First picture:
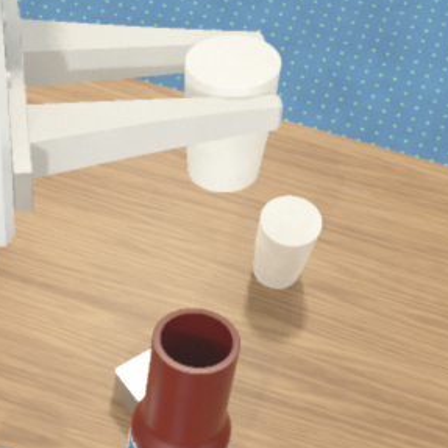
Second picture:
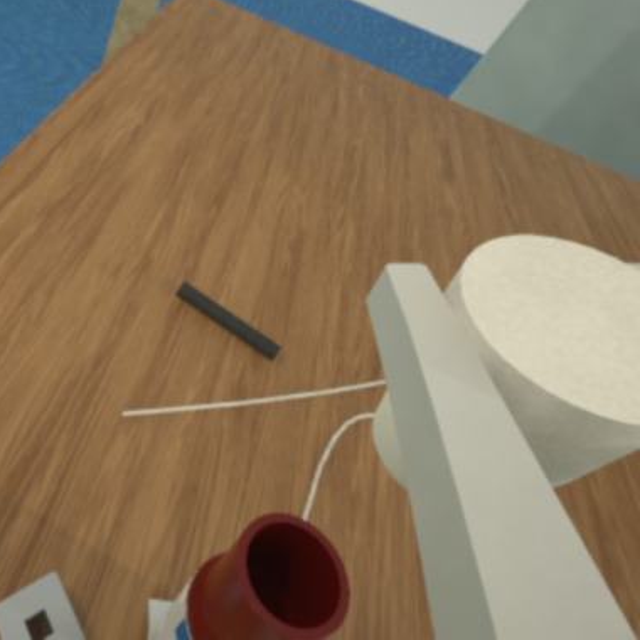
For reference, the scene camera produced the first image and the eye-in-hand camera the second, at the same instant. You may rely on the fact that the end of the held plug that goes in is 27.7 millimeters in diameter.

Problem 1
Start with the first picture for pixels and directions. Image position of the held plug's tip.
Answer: [223, 170]
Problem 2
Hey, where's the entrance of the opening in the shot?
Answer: [196, 340]
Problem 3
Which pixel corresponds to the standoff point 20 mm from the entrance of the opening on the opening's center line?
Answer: [202, 305]
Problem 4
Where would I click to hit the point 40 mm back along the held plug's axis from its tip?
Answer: [232, 68]
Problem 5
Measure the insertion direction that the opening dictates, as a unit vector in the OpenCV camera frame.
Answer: [0.03, 0.59, 0.81]
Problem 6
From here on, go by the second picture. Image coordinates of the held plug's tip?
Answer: [437, 447]
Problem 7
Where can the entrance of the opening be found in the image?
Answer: [292, 572]
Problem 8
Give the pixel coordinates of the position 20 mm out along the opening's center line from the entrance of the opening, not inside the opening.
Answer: [317, 551]
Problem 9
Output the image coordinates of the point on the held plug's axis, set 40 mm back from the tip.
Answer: [572, 327]
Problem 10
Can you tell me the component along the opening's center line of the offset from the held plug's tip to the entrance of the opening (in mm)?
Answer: 85 mm
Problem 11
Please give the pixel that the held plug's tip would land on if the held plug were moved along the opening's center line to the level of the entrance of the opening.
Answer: [287, 575]
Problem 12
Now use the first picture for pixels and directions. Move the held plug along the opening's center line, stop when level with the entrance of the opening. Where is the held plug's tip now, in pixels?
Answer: [193, 336]
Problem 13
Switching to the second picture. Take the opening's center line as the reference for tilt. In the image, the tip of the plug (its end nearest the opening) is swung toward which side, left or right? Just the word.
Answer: right
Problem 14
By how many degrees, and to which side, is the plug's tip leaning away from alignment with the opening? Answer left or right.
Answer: 5 degrees, right
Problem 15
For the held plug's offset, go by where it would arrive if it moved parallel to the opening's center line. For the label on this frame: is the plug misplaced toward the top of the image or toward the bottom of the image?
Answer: Bottom
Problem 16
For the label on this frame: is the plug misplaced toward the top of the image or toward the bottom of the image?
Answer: Bottom
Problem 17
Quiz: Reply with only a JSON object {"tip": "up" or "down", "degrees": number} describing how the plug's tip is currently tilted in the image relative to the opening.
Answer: {"tip": "up", "degrees": 3}
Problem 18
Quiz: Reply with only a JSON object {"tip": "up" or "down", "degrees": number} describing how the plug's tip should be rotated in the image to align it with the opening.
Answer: {"tip": "down", "degrees": 3}
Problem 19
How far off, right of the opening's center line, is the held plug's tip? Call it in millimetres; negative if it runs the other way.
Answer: -2
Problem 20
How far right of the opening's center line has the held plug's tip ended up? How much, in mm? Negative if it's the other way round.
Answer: -2
